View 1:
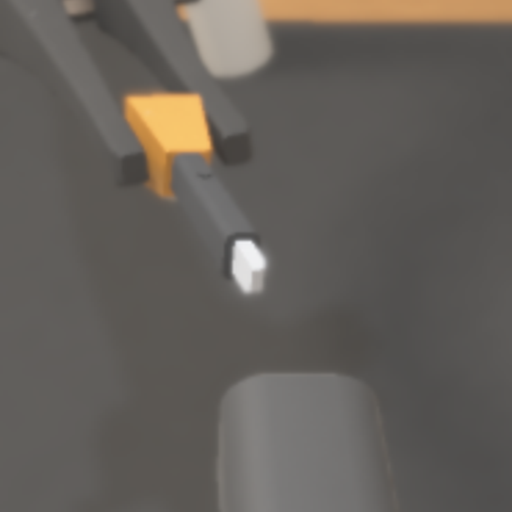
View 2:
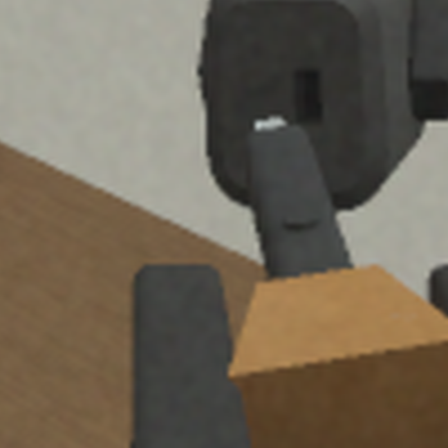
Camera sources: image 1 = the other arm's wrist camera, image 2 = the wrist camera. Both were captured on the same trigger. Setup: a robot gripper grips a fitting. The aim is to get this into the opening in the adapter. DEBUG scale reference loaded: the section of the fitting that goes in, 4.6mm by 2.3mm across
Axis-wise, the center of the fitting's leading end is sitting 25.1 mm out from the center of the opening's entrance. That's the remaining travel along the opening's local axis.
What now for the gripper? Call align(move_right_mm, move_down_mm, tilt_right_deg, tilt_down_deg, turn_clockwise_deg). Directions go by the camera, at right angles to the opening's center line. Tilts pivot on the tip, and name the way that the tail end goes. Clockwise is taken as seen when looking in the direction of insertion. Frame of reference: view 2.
align(-0.8, -1.4, -15, -13, 6)
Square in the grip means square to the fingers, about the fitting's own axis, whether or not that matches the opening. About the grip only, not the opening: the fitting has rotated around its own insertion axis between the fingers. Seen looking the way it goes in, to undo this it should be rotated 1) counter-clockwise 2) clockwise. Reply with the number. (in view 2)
2
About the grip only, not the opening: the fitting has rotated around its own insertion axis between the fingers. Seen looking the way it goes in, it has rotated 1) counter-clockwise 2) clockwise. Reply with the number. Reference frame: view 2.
1
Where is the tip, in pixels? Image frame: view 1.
(257,280)
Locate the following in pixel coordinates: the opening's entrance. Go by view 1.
(279,425)
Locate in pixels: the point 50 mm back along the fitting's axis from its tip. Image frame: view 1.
(162,136)
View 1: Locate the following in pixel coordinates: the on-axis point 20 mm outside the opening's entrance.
(266,300)
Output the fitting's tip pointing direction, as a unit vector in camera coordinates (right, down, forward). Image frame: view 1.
[0.24, 0.37, -0.90]
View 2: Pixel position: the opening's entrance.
(307,96)
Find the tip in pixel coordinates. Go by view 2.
(271,143)
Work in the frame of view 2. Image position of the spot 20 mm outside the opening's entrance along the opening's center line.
(271,117)
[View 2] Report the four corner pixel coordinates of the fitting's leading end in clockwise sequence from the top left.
(257,124), (278,121), (284,163), (264,166)
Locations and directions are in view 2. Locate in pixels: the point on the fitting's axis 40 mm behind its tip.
(339,381)
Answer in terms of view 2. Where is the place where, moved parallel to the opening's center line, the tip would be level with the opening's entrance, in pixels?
(316,112)
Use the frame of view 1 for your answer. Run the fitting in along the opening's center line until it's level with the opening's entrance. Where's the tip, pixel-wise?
(272,434)
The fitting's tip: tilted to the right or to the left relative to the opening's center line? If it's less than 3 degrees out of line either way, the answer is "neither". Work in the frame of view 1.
right
